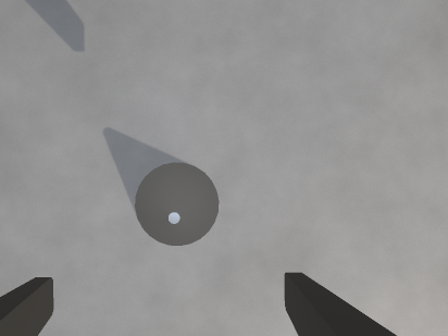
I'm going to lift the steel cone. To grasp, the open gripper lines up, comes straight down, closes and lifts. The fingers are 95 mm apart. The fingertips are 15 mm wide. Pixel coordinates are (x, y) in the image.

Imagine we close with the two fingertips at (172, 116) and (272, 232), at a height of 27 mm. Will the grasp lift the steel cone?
No.
